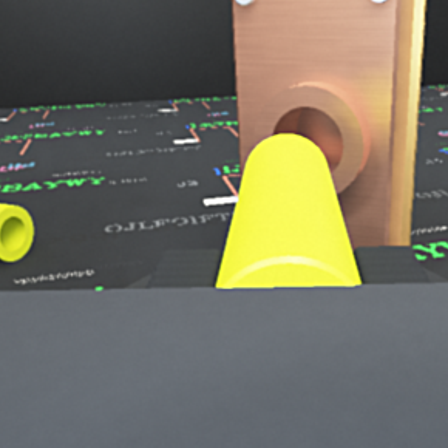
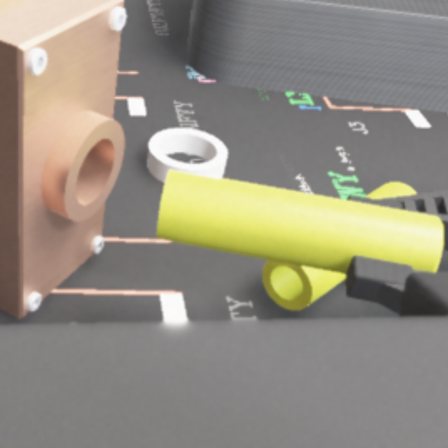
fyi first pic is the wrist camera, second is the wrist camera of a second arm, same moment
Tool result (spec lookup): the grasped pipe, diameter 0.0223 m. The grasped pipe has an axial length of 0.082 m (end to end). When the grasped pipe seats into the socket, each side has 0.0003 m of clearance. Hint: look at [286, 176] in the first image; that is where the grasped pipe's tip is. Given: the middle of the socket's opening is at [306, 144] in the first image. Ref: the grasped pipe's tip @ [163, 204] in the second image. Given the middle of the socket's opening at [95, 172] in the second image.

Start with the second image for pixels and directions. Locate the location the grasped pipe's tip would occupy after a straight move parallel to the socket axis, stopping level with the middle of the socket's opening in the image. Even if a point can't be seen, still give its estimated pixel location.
[99, 177]

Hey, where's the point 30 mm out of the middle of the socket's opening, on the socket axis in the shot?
[175, 206]

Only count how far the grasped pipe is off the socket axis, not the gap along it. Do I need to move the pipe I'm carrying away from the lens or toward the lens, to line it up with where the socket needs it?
I need to move it toward the lens.

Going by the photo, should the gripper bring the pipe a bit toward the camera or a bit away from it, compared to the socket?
A bit toward the camera, 4 mm.

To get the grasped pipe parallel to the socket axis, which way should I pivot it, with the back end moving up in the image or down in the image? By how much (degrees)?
Down, 13 deg

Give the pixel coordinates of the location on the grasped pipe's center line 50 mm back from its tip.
[322, 233]

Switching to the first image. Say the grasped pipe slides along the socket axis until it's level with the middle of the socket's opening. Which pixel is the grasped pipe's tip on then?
[314, 156]

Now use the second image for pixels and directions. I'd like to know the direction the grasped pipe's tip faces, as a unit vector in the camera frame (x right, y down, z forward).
[-0.97, -0.19, 0.12]

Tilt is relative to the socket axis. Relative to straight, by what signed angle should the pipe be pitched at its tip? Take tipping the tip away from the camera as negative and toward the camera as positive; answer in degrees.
-17°

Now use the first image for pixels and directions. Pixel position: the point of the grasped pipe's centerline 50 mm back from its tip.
[287, 246]

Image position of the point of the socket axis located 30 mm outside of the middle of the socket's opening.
[269, 169]
